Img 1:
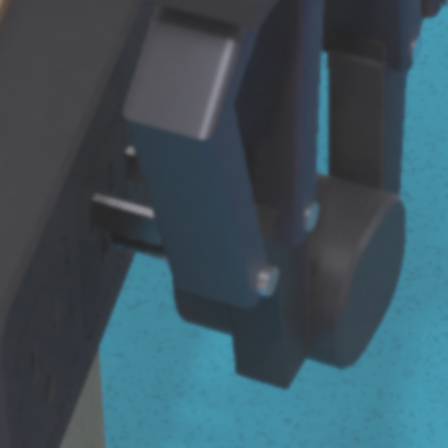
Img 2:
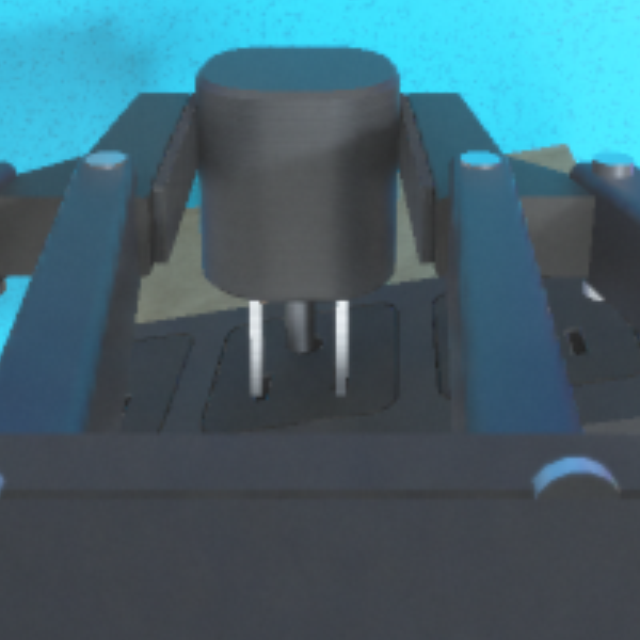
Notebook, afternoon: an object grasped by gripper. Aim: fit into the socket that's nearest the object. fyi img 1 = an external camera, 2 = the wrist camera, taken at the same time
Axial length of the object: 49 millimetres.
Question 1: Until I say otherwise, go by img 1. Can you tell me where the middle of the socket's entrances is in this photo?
[104, 223]

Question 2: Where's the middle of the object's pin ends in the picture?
[112, 207]

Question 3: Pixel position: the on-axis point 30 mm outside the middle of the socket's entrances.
[271, 245]

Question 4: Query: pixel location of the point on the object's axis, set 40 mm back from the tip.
[323, 268]

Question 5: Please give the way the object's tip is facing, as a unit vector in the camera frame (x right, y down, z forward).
[-0.88, -0.30, 0.36]

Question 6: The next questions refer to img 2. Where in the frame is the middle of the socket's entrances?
[304, 363]

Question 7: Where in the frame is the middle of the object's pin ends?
[299, 367]

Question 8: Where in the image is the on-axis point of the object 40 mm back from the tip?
[298, 127]

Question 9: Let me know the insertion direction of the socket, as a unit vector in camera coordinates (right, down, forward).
[0.21, 0.94, 0.27]

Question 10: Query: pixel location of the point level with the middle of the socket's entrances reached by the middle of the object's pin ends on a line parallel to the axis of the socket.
[302, 376]

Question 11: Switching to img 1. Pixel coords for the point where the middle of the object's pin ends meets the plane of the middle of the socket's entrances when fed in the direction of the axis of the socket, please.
[103, 206]

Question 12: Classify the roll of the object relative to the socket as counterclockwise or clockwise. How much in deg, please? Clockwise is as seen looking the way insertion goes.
counterclockwise, 4°

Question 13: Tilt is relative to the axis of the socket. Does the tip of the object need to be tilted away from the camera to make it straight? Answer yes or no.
no

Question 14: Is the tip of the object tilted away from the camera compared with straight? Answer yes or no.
yes

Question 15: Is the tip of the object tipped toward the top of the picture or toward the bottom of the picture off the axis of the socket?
up

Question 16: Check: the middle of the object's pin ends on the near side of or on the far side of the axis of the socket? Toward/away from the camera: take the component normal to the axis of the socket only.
near side

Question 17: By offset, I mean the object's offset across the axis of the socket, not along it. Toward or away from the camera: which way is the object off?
Toward the camera
